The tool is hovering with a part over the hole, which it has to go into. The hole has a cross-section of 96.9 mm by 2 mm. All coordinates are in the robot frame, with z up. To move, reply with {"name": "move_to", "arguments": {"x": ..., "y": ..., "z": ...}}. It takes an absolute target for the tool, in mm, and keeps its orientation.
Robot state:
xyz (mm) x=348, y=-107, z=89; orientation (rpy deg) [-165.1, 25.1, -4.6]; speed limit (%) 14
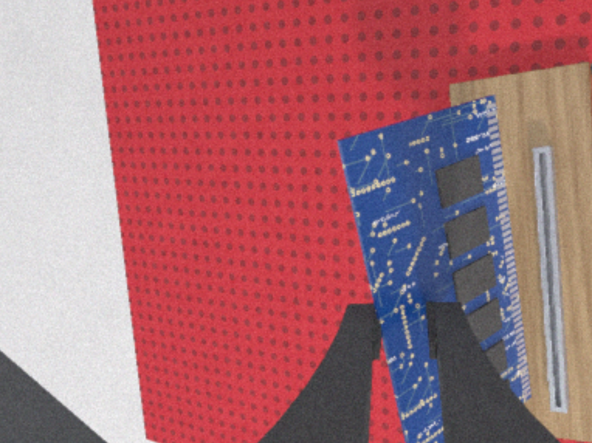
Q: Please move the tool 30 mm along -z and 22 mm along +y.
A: {"name": "move_to", "arguments": {"x": 348, "y": -85, "z": 59}}
